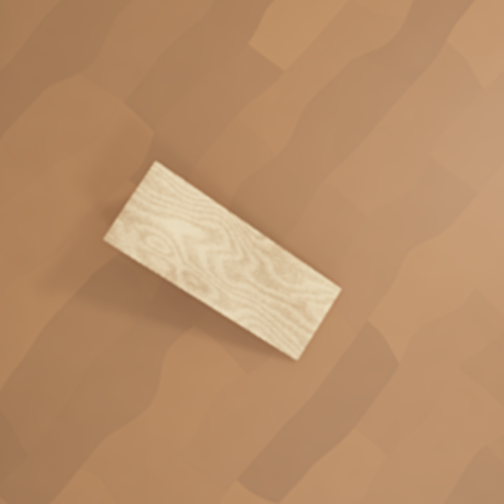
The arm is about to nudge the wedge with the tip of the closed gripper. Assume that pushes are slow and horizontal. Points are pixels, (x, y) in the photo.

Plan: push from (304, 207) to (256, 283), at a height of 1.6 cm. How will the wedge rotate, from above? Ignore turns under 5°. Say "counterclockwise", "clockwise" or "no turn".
clockwise
